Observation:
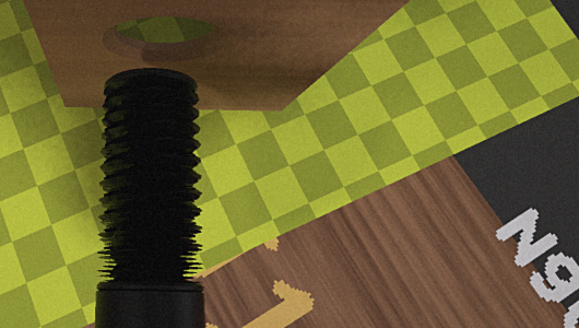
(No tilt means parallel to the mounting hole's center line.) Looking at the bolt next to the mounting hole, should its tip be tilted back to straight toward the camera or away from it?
Its tip should be tilted back toward the camera.
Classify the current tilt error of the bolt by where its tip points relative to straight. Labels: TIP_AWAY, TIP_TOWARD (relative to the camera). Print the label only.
TIP_AWAY
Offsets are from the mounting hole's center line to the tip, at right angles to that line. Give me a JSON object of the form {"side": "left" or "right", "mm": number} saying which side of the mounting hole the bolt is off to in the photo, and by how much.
{"side": "left", "mm": 2.3}
